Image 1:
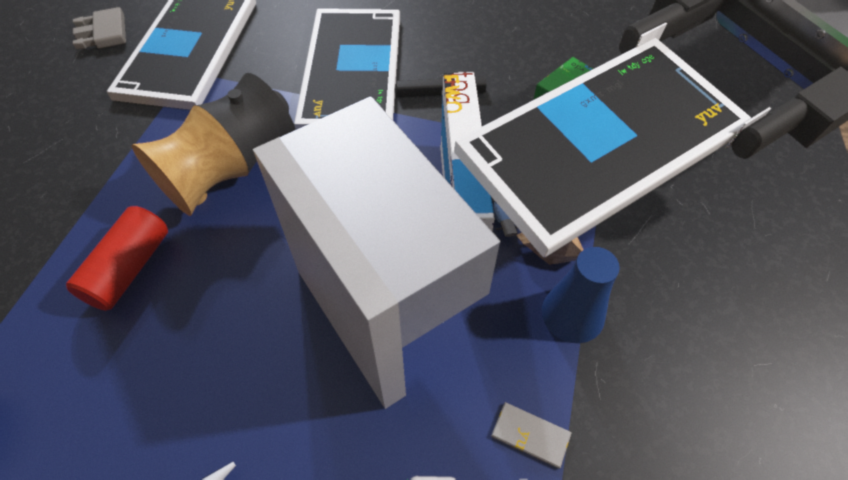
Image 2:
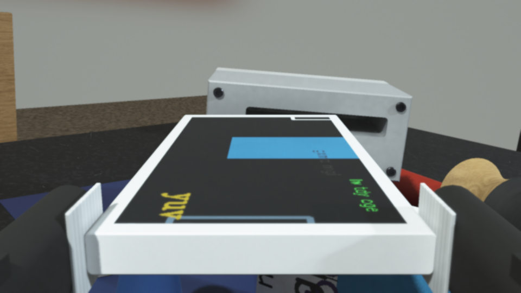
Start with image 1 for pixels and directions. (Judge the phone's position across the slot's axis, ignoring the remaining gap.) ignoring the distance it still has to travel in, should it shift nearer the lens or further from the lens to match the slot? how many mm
further from the lens, 15.7 mm
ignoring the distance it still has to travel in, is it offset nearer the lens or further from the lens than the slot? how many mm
nearer the lens, 15.7 mm
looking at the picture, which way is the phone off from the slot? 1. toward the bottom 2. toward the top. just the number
1
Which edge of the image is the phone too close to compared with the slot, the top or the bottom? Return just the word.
bottom
